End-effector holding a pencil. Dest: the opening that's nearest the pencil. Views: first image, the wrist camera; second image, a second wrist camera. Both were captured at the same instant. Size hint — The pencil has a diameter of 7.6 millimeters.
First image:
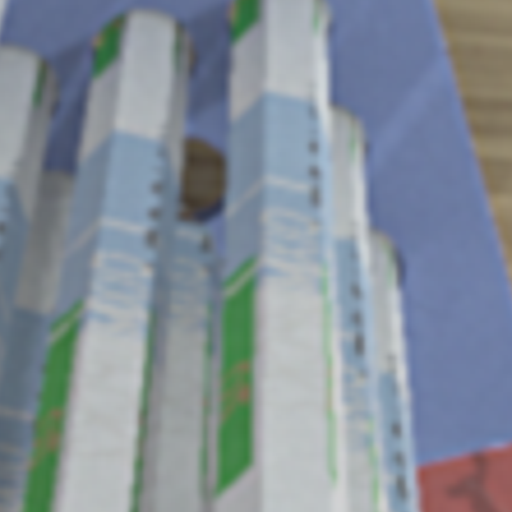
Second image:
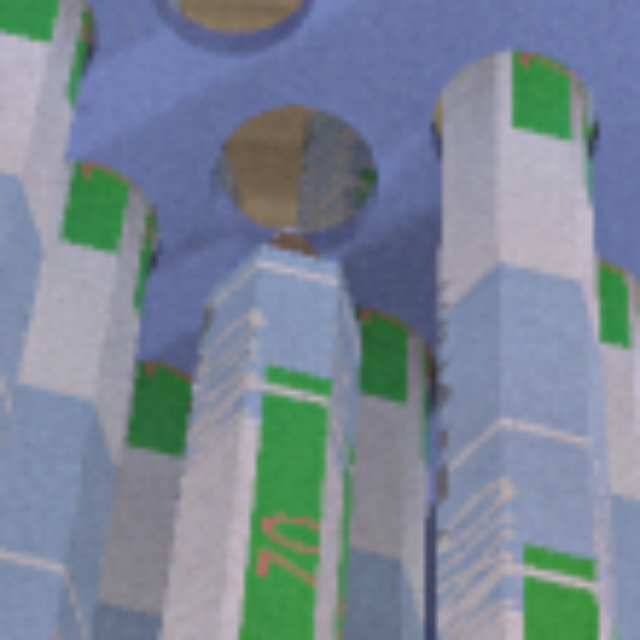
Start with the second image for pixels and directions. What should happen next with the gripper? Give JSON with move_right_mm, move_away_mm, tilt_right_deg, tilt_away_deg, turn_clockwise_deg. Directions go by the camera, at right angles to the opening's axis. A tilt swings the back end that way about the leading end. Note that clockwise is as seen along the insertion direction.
{"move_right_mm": 0.0, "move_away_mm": -0.1, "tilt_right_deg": 0, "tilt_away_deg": 0, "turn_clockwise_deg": 0}
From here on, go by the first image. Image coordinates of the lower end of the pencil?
(180, 209)
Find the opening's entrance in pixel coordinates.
(182, 182)
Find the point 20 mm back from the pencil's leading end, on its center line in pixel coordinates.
(172, 321)
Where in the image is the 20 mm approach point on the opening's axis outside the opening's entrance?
(174, 289)
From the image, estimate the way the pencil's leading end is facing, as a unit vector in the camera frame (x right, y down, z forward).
[-0.01, -0.32, 0.95]
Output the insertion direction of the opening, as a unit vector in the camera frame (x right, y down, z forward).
[-0.01, -0.32, 0.95]
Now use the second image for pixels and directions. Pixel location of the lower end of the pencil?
(291, 232)
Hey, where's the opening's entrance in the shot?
(295, 182)
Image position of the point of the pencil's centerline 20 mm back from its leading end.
(273, 416)
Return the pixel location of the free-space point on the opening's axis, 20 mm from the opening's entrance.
(280, 357)
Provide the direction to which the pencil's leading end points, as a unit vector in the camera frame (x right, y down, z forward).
[0.01, -0.32, 0.95]
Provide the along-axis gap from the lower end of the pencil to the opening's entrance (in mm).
5.8
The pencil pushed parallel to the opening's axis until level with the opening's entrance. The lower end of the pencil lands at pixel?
(295, 185)
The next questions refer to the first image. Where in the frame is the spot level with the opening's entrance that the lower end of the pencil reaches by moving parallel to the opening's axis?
(182, 180)
